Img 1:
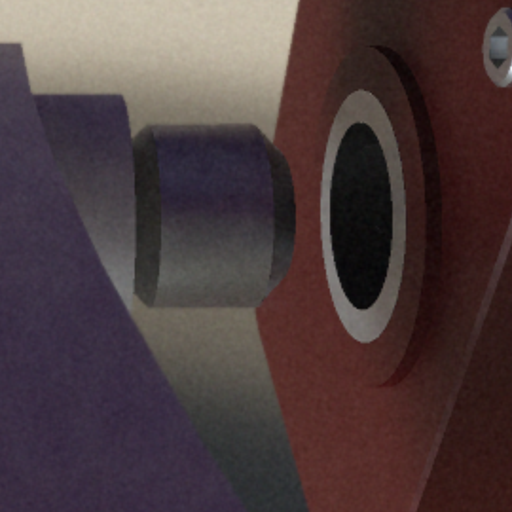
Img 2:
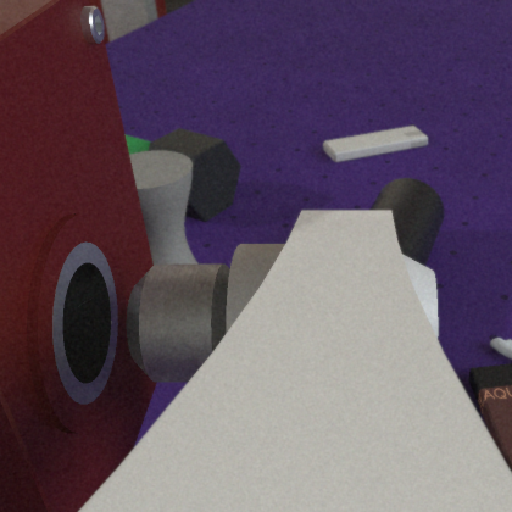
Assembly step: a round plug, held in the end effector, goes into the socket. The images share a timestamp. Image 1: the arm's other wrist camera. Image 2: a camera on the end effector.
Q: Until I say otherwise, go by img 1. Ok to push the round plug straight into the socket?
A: Yes. It's lined up and straight, so slide it straight in.
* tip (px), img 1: (278, 215)
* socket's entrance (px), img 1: (359, 215)
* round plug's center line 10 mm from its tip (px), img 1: (164, 215)
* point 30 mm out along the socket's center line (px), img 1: (19, 216)
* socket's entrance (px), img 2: (88, 322)
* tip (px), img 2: (140, 323)
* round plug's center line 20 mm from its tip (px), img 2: (285, 322)
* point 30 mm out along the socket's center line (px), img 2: (306, 322)
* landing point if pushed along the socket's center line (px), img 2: (88, 323)
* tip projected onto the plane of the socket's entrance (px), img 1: (359, 215)

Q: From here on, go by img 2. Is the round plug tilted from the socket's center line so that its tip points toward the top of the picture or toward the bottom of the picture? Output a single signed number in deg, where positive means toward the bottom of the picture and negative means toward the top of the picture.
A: 0
